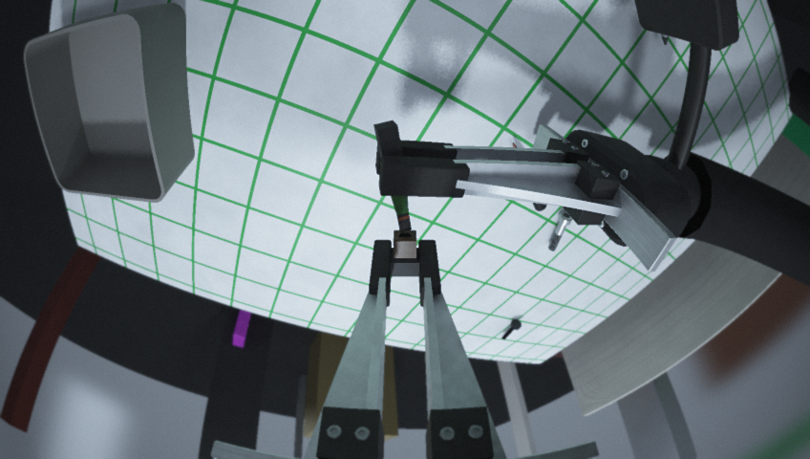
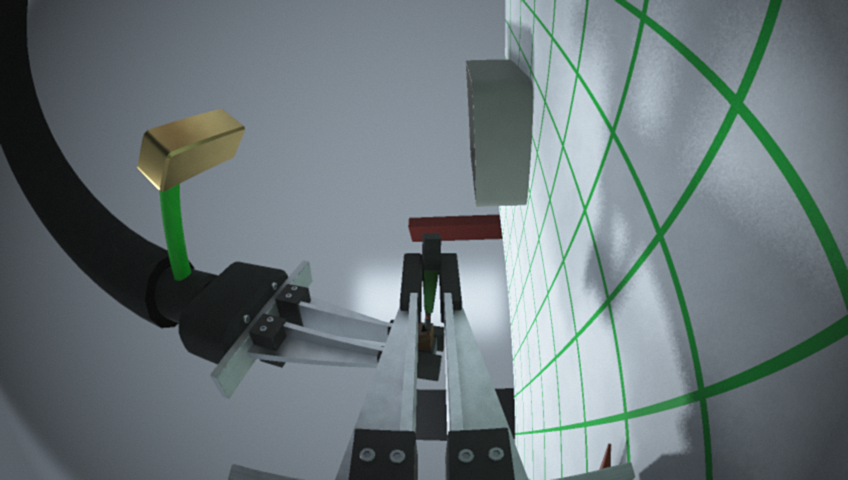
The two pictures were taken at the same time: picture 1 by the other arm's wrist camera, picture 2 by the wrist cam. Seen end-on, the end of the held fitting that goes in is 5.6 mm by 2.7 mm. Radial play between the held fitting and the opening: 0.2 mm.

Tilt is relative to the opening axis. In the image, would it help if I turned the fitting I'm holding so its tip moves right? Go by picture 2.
Yes

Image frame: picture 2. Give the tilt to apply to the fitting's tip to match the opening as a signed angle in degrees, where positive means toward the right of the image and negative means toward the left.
+4°

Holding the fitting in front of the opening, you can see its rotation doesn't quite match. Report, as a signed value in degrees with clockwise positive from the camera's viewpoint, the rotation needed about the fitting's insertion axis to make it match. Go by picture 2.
+16 degrees

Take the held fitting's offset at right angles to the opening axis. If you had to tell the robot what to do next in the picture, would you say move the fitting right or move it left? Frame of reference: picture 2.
I'd say move it left.

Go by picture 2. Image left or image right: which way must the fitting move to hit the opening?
Image left

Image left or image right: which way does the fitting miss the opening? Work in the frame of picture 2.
Image right

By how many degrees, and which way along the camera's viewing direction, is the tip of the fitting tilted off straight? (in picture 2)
8° toward the camera

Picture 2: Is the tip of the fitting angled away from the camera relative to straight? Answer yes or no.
no
